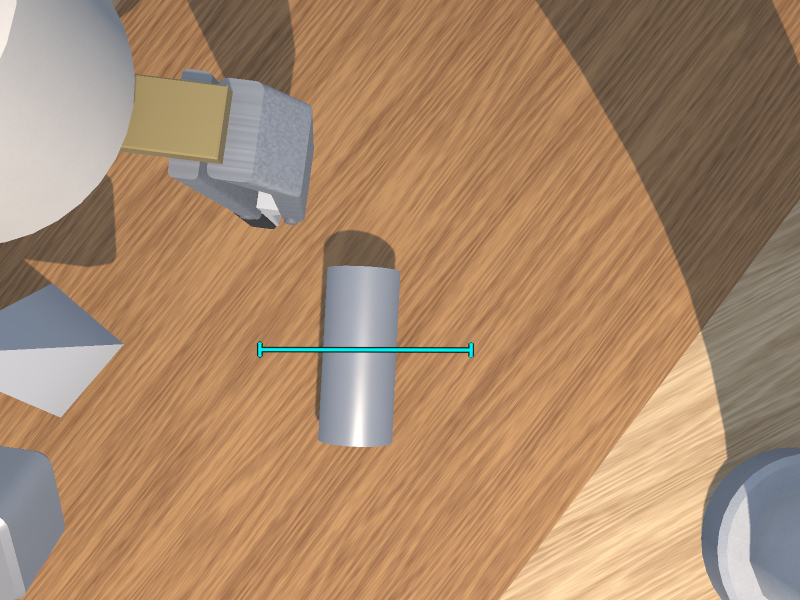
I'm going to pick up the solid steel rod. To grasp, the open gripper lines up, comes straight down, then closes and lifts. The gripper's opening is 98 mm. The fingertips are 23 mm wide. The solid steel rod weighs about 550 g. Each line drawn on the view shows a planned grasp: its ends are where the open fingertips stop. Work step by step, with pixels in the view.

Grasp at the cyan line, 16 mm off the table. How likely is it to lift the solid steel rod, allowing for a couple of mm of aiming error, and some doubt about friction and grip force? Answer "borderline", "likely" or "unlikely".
Open fingertips: (259, 349) and (471, 350)
Way in: clear.
The fingers overlap it by 18 mm from their tips.
Width at the pads: 33 mm
Once gripped, the pads press on it head-on.
Weight: about 550 g
Center of mass: (359, 354), 2 mm horizontally from the middle of where it's gripped
The pads can hold that.
Answer: likely
